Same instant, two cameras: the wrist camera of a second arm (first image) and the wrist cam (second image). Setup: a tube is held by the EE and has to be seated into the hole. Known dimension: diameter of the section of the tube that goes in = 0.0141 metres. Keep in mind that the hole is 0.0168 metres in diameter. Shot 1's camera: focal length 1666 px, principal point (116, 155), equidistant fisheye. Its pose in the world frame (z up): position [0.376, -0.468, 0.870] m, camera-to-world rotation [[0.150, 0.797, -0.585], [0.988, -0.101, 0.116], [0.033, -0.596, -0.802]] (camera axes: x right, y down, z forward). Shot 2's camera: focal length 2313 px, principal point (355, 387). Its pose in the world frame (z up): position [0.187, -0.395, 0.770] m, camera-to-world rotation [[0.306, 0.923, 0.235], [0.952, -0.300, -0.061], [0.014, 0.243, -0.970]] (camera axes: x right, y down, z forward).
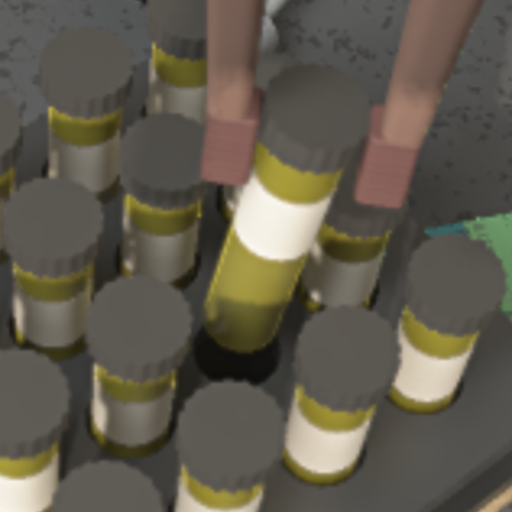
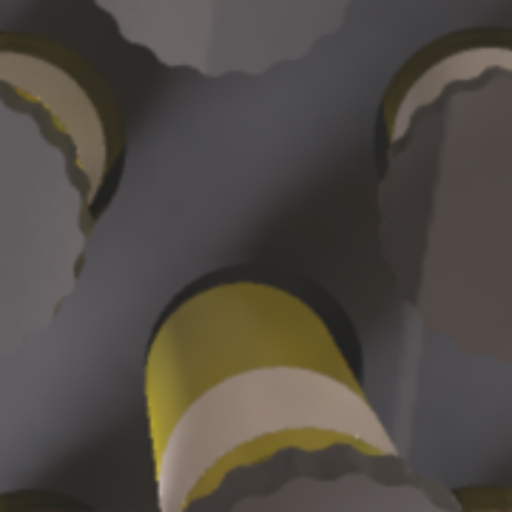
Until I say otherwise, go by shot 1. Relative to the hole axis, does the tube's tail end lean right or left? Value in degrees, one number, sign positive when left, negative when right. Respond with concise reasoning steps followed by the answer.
Tip at (238, 321)
50 mm back along its center line: (299, 159)
If it were straight, that would be at (267, 161)
The difference has a component of 31.2 px right
At about 6.19 px/mm, that's 31.2 / 6.19 = 5.0 mm
Its tail end leans asin(5.0 / 50) = 6° that way, so its tip points left
Final answer: -6
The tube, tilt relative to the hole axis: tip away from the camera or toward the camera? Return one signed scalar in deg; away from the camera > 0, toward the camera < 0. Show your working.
Tip at (238, 321)
50 mm back along its center line: (299, 159)
If it were straight, that would be at (267, 161)
The difference has a component of 9.0 px away from the camera
At about 4.94 px/mm, that's 9.0 / 4.94 = 1.8 mm
Its tail end leans asin(1.8 / 50) = 2° that way, so its tip points toward the camera
Final answer: -2
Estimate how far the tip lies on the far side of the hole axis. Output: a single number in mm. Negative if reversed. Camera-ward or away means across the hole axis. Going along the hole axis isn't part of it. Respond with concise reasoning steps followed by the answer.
Shot 1: tip at (238, 321), hole at (237, 350)
Shot 2: tip at (242, 376), hole at (254, 371)
Let g be the gap along the axis, d the offset away from shot 1's camera, and s the offset to the right in shot 1
s ≈ -0.7 mm
In shot 1 it looks 5.3 mm out along the axis: 0.51 g + 0.86 d = 5.3
In shot 2 it looks 0.5 mm out along the axis: 0.24 g - 0.97 d - 0.09 s = 0.5
Solving: g = 7.9 mm, d = 1.5 mm
Final answer: +1.5
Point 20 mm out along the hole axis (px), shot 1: (247, 294)
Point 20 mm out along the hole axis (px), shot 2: (245, 440)
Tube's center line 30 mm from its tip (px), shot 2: (276, 477)
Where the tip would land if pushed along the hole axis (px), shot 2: (245, 351)
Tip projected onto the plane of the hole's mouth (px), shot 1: (234, 343)
